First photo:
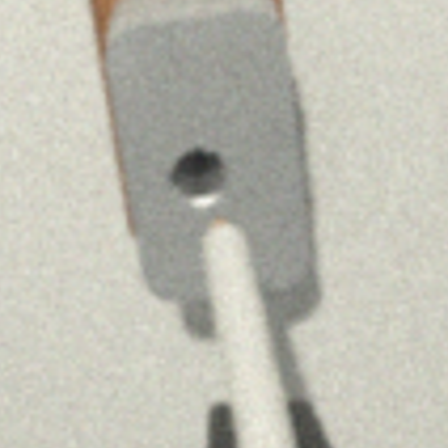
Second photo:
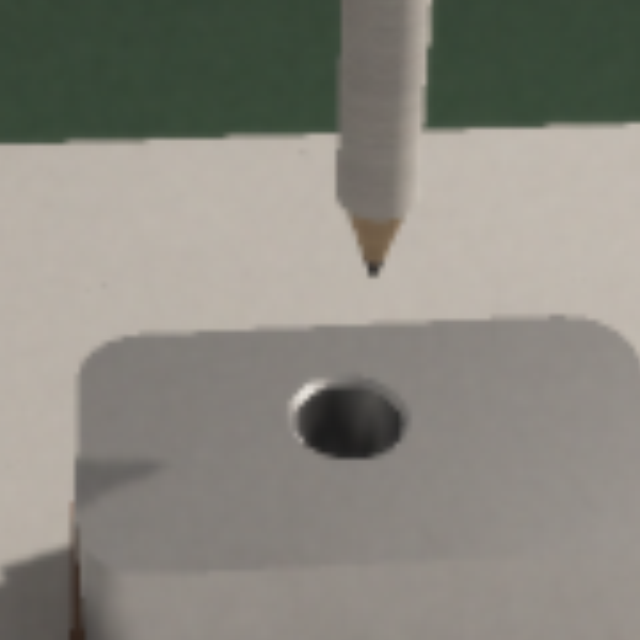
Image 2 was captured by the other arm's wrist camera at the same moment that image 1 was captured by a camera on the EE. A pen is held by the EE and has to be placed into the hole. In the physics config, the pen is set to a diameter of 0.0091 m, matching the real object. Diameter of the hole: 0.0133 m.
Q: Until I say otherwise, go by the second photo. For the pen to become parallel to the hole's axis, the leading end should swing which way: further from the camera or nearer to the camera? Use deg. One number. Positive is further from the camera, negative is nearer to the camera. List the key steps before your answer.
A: If it were straight, the pen would be seen about 51° from end-on
It's seen about 48° from end-on
Its rear end leans 51 - 48 = 3° nearer to the camera, so its leading end points further from the camera
Answer: -3

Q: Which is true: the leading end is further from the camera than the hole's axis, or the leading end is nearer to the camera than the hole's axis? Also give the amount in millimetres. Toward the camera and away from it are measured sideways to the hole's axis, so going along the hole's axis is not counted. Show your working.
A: The second photo: leading end at (373, 274), hole at (348, 416)
The first photo: leading end at (218, 217), hole at (199, 176)
Let g be the gap along the axis, d the offset away from the second photo's camera, and s the offset to the right in the second photo
s ≈ 2.1 mm
In the second photo it looks 16.3 mm out along the axis: 0.73 g + 0.69 d = 16.3
In the first photo it looks 3.4 mm across the axis (right is positive): -1.0 d + 0.1 s = 3.4
Solving: g = 25.3 mm, d = -3.2 mm
Answer: 3.2 mm nearer

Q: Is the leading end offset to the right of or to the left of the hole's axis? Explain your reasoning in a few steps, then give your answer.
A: Leading end at (373, 274), hole at (348, 416)
Gap along the axis ≈ 25.4 mm
Pushed straight in, it lands at (365, 435)
Its miss has a component of 17.4 px to the right
Scale that way ≈ 8.11 px/mm
Offset = 17.4 / 8.11 = 2.1 mm
Answer: right
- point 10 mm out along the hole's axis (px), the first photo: (200, 194)
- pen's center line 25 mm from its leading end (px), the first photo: (231, 277)
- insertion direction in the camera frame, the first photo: [0.05, -0.29, 0.96]
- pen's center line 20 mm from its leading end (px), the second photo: (379, 136)
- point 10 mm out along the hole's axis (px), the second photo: (351, 356)
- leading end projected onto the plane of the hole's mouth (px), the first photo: (213, 167)
